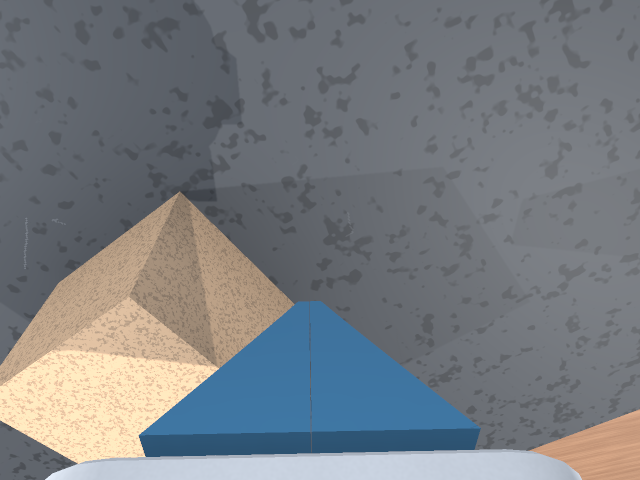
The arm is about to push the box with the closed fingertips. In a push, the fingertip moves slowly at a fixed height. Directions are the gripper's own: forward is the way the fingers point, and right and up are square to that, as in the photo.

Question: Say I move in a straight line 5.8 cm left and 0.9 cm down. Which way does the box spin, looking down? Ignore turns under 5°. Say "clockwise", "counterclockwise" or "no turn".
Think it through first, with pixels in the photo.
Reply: The push goes from [309, 322] to [116, 347].
In the photo, it goes mostly left.
The center of mass is at [161, 346]. Projected to the push's height, it's at [146, 389].
The push's line passes above the center of mass.
Pushing left, above the center of mass, turns it counterclockwise.
Answer: counterclockwise

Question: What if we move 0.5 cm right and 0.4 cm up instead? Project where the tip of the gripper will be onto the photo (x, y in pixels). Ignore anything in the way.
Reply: [327, 313]
